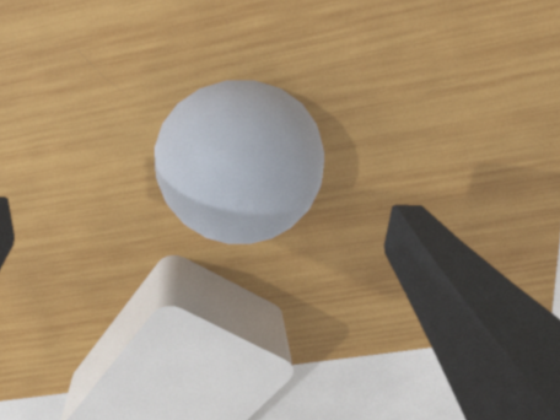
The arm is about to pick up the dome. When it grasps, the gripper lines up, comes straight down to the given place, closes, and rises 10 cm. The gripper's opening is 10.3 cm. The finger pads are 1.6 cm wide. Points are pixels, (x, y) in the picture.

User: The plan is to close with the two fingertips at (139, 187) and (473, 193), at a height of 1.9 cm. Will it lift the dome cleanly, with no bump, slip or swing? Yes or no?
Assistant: No
